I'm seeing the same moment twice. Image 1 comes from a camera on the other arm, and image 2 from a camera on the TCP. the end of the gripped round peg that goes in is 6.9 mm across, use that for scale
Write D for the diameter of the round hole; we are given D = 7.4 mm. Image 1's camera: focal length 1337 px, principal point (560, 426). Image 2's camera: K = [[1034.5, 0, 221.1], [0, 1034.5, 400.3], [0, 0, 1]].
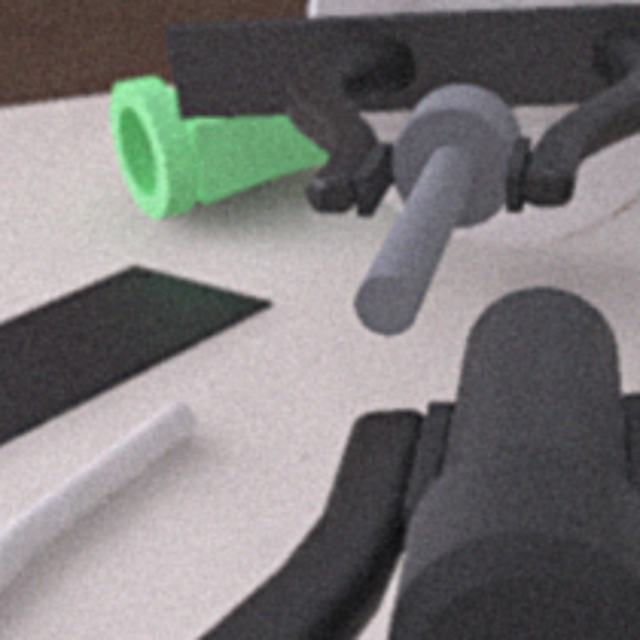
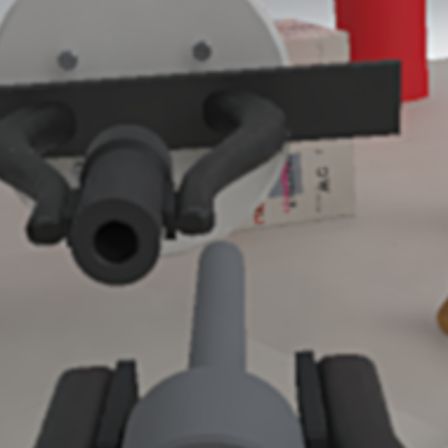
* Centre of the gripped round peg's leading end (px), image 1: (386, 306)
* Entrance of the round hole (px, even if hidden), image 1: (541, 360)
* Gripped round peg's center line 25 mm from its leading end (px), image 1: (421, 234)
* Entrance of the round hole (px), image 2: (115, 243)
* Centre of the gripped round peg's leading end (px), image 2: (221, 262)
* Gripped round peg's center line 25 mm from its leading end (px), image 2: (218, 328)
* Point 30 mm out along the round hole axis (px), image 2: (103, 312)
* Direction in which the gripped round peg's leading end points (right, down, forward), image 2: [0.01, -0.45, 0.89]
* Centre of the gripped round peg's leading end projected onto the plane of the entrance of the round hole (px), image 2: (218, 232)
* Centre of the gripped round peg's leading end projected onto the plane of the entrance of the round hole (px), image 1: (367, 361)
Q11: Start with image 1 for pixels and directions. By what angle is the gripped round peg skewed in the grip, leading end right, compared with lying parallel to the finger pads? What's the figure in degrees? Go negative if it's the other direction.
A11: 0
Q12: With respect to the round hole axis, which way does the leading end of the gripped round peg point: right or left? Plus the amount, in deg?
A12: 3 degrees left
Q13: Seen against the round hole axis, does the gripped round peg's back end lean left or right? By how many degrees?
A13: 3 degrees right
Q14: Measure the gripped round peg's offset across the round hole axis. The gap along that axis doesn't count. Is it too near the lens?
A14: No
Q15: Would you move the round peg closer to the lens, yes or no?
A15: Yes
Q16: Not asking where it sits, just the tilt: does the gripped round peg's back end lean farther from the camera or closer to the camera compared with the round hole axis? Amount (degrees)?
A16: 1 degree closer
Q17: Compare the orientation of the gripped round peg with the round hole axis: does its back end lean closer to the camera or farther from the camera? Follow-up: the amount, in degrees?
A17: 1 degree closer
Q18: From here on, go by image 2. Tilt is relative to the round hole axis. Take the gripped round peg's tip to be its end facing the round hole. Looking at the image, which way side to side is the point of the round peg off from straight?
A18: Right
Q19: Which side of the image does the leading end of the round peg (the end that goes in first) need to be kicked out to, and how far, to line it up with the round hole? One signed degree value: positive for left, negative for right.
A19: 3°
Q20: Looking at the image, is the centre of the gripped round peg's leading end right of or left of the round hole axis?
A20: Right
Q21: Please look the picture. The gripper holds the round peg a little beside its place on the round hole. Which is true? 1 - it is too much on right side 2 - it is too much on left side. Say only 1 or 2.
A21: 1
